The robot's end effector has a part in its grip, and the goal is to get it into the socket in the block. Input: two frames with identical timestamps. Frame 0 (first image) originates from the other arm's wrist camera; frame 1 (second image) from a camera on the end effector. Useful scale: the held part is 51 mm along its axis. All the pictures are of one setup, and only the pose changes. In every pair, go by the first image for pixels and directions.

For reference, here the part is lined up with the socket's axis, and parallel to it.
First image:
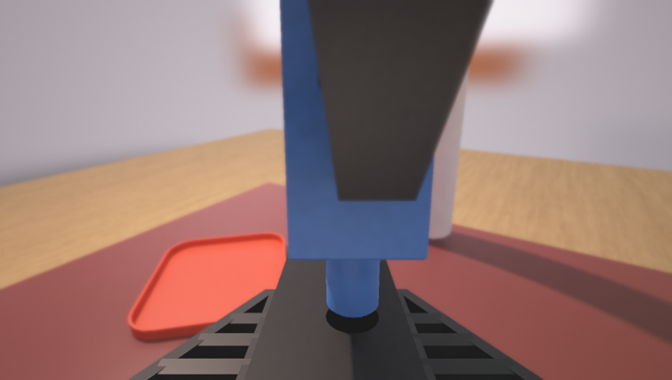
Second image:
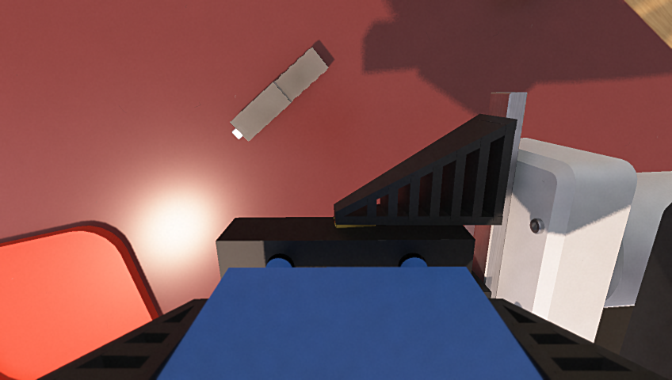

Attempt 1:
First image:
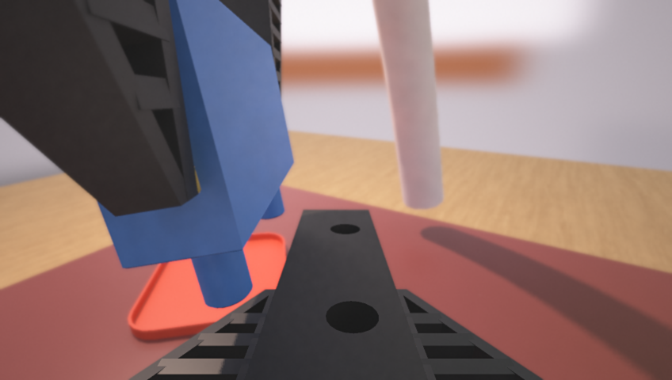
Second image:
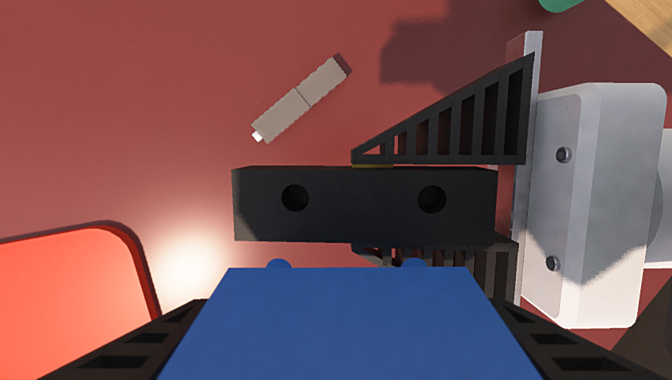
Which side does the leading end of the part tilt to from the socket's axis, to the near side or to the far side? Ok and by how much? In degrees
2 deg to the far side
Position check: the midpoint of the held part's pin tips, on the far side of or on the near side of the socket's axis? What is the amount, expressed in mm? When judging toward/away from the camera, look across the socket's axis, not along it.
7.8 mm to the far side
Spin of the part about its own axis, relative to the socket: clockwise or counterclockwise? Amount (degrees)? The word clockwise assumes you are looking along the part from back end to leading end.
1 deg counterclockwise
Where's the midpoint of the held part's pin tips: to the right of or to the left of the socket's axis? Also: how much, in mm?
22.3 mm left
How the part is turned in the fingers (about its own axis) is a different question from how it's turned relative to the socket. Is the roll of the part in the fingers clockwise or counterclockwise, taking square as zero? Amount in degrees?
0 deg
